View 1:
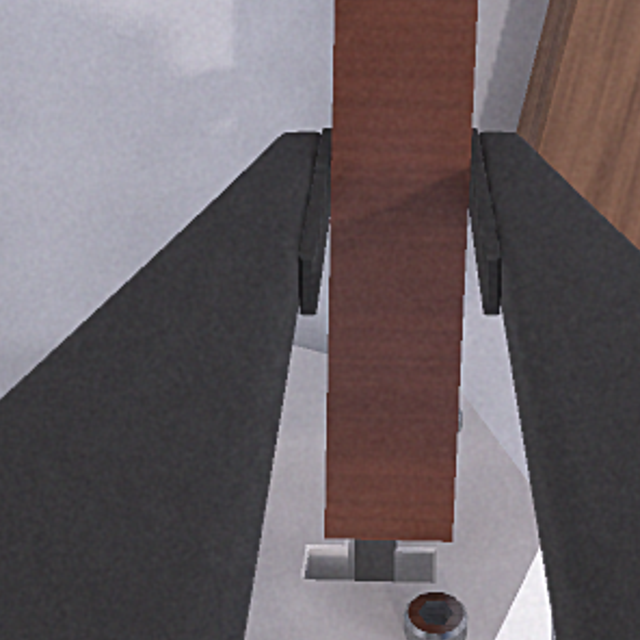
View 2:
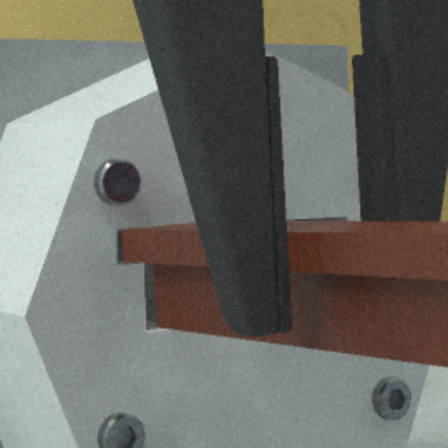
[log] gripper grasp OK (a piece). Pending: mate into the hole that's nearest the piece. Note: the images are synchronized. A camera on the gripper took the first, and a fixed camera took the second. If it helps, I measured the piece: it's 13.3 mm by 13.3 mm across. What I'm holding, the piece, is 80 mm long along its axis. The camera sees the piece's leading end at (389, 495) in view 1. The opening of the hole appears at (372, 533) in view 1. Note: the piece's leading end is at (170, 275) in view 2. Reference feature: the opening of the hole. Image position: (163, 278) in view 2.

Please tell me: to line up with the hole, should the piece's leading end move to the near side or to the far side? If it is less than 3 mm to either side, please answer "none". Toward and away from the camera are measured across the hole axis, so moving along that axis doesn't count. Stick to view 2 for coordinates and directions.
none

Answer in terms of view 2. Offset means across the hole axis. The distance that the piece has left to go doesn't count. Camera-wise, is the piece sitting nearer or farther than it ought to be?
nearer

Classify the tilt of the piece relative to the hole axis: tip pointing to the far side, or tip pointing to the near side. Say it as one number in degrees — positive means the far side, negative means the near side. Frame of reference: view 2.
2.2

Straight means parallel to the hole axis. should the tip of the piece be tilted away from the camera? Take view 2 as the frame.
no

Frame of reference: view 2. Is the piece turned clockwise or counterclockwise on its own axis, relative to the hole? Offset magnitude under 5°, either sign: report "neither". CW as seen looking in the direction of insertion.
neither

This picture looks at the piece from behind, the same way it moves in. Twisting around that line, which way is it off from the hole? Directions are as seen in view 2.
Counterclockwise.

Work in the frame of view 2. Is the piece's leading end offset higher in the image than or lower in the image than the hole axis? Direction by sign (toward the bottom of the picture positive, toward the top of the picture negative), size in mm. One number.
-0.6

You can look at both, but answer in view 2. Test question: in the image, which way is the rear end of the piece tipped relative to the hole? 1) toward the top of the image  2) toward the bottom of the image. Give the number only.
1

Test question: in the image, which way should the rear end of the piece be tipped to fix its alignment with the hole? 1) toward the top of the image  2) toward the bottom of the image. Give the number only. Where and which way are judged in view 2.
2
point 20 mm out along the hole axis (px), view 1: (371, 369)
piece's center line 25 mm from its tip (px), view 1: (395, 288)
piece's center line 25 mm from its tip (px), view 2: (265, 281)
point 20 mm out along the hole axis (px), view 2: (239, 289)
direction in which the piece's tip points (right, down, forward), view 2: [-0.52, 0.09, 0.85]
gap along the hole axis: 5.5 mm
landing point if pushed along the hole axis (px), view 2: (150, 272)
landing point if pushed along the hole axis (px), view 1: (389, 540)

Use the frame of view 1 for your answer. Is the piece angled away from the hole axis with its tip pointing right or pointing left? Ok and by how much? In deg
left, 1.7°
